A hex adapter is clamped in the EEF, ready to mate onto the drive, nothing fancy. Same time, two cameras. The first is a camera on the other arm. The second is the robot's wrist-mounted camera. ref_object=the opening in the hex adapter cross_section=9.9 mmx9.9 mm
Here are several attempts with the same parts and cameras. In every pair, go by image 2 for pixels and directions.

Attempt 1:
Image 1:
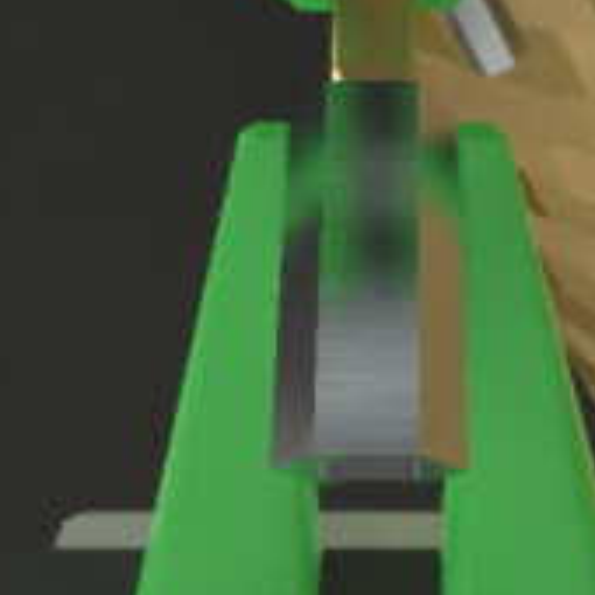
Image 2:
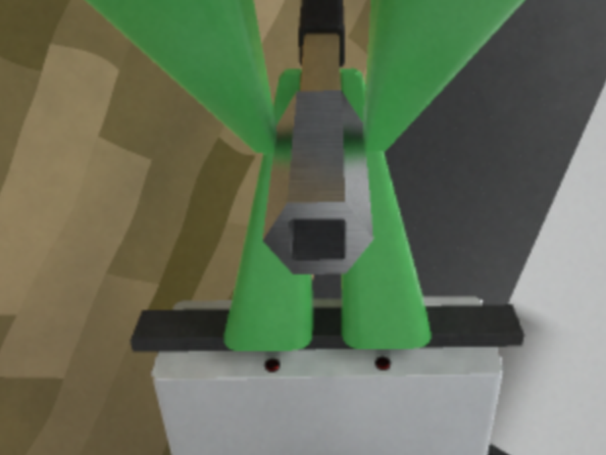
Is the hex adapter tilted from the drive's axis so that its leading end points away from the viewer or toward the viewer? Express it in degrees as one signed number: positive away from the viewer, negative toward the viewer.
0
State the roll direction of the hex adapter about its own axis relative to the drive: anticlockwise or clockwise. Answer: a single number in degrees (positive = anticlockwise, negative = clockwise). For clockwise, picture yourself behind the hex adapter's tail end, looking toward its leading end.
0
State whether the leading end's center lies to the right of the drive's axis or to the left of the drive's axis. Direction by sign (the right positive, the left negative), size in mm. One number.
0
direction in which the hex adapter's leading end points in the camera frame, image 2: [-0.01, -0.63, 0.78]

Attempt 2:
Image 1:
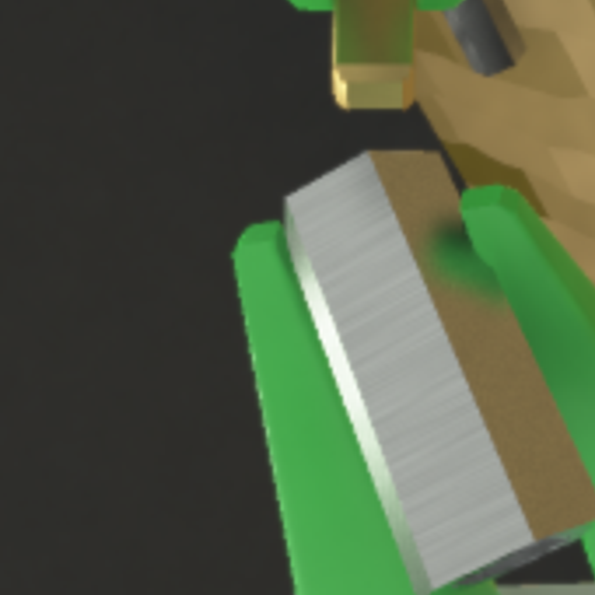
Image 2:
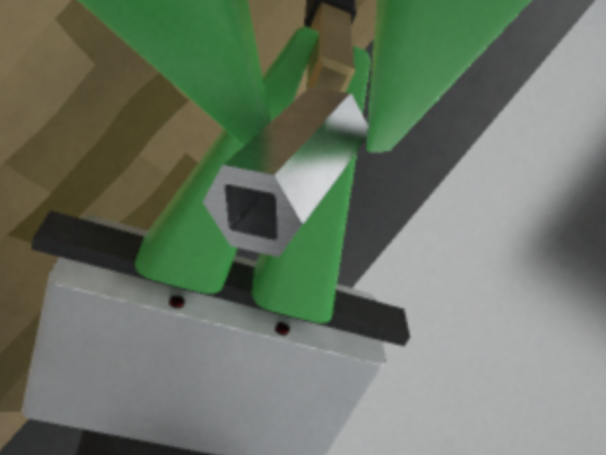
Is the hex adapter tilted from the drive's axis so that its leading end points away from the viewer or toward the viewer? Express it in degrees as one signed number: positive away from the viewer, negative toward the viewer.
7
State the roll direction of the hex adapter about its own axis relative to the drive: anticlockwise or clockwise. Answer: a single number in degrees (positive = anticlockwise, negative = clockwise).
23
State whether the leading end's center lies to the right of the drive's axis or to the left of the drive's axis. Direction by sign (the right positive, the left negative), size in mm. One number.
0
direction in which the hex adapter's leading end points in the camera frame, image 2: [0.34, -0.50, 0.80]

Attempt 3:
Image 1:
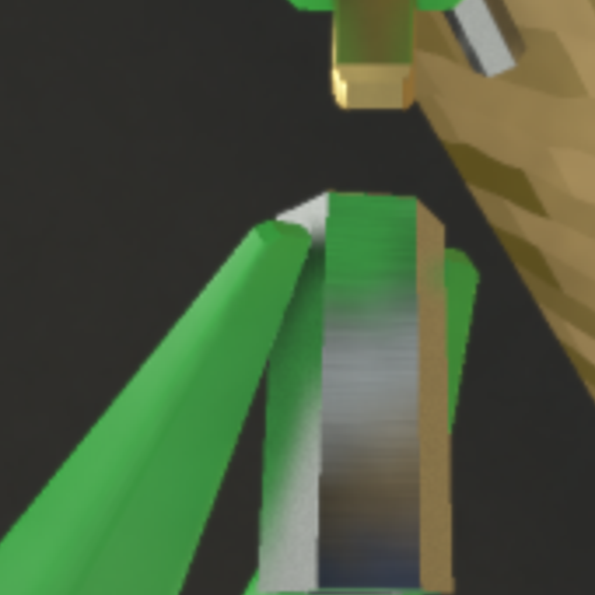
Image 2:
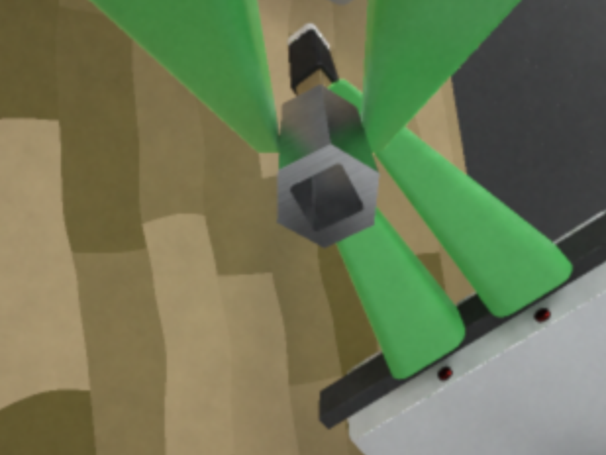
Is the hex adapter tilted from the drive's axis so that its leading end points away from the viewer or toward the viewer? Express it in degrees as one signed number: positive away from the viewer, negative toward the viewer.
1
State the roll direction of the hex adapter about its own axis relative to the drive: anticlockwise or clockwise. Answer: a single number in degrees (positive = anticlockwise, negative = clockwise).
-10
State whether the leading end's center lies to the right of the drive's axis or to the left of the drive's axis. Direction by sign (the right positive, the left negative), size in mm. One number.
-1
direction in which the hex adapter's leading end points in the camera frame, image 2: [-0.07, -0.43, 0.90]
